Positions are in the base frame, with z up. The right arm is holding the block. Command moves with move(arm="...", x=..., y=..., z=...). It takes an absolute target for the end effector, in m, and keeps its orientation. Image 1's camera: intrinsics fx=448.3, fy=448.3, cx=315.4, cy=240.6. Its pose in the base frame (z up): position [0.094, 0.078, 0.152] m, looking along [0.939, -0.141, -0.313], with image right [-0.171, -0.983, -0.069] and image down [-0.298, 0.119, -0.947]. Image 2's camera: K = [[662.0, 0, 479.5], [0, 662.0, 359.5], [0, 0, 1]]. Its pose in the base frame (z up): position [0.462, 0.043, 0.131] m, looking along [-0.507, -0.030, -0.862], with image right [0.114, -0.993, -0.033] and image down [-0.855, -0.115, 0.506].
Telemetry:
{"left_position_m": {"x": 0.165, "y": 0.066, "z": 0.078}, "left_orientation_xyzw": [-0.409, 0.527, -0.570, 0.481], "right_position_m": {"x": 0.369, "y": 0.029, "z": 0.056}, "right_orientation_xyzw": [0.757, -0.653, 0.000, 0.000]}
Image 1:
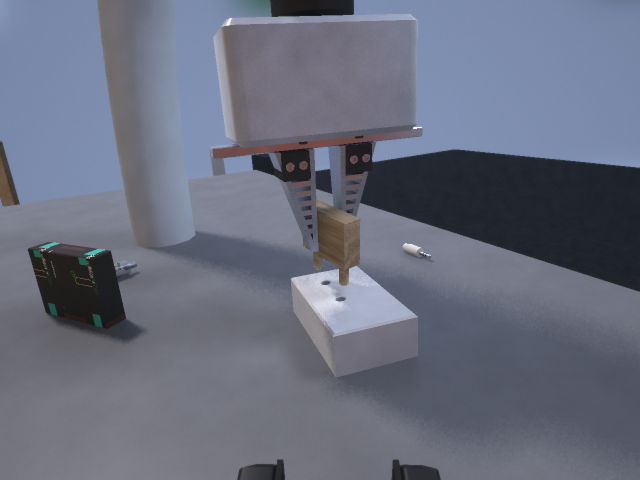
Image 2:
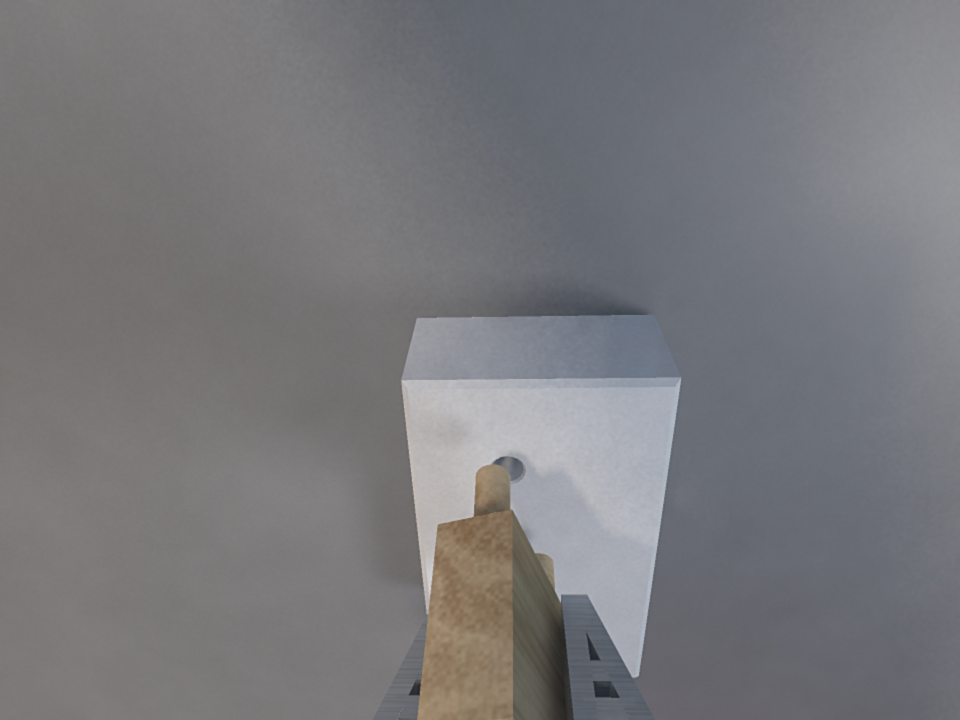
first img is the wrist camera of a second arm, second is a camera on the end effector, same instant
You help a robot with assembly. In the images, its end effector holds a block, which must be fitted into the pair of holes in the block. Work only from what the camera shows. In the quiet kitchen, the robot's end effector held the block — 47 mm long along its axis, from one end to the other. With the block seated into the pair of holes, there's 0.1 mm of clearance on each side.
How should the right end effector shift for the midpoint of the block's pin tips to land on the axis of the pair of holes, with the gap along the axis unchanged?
move(arm="right", x=0.361, y=0.030, z=0.056)

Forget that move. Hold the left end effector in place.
move(arm="left", x=0.165, y=0.066, z=0.078)

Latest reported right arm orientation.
[0.757, -0.653, 0.000, 0.000]
